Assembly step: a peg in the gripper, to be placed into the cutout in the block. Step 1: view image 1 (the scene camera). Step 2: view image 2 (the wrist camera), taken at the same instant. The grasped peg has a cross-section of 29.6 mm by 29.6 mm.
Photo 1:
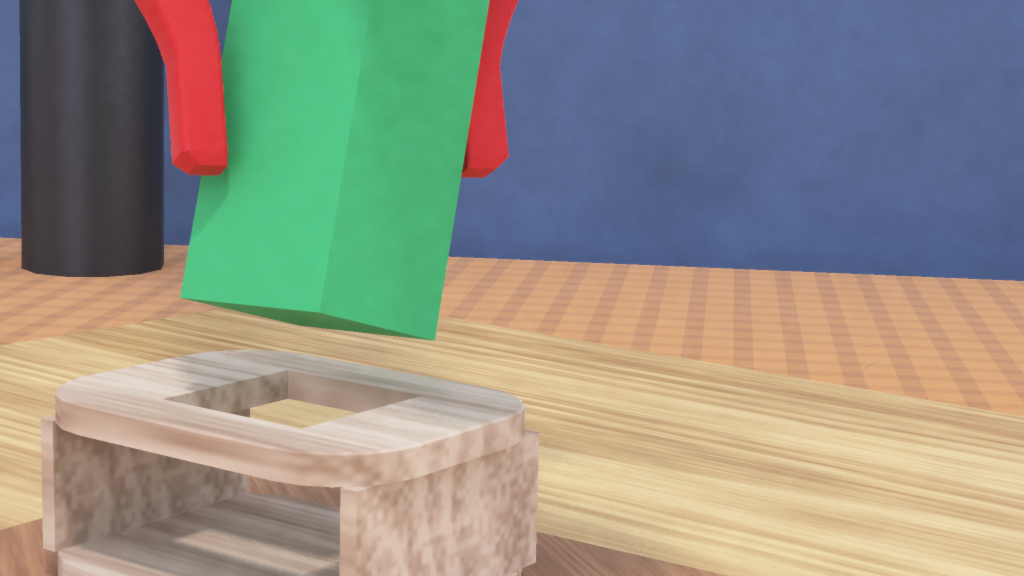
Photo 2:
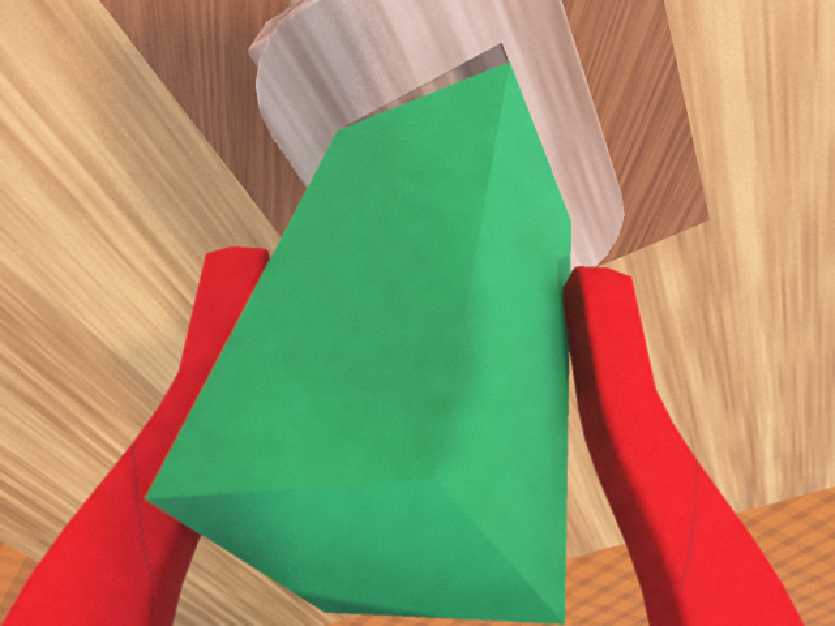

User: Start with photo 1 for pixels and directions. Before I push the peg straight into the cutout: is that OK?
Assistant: No. Tilt the peg's tail end 9.2 degrees left and 14.1 degrees to the near side, pivoting on its tip. Shift the peg 2 mm left and 2 mm to the far side. Then slide it straight in.

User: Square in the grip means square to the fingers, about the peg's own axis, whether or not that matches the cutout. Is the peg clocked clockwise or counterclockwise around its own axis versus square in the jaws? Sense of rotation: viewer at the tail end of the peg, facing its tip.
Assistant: Counterclockwise
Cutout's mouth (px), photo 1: (294,397)
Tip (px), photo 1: (308,319)
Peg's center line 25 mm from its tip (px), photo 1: (334,169)
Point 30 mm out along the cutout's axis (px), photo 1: (295,216)
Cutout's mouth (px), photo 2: (456,159)
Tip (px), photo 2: (457,177)
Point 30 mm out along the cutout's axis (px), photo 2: (478,243)
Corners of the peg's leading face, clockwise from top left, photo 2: (337,130), (509,61), (571,221), (419,260)
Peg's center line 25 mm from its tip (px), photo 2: (432,281)
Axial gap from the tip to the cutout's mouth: 13 mm
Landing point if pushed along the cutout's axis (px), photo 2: (449,145)
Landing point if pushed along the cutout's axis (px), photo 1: (308,400)
